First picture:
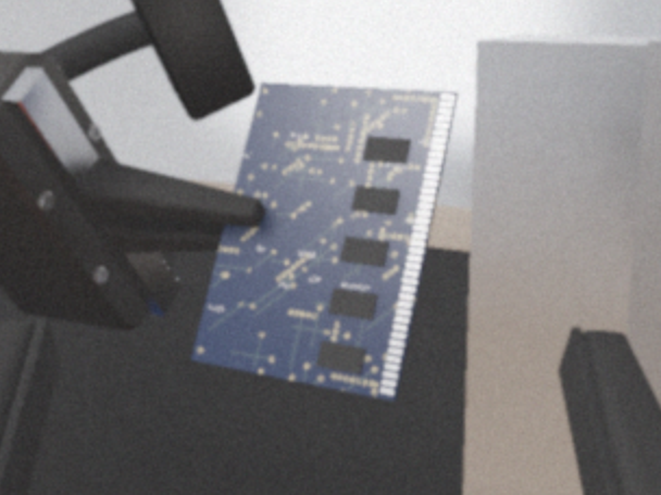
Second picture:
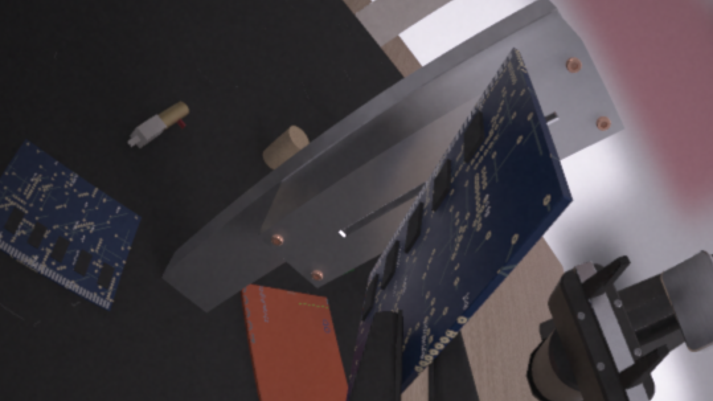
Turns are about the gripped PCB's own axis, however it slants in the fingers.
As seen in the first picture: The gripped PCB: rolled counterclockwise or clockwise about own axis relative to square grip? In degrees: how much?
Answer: Counterclockwise, 25°
